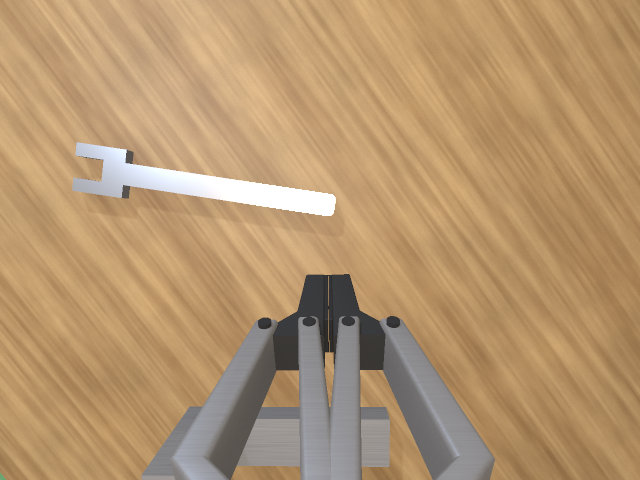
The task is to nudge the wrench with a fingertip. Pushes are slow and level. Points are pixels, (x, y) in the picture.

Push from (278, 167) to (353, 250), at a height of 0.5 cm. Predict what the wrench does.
It slides, and turns clockwise by about 15° (seen from above).
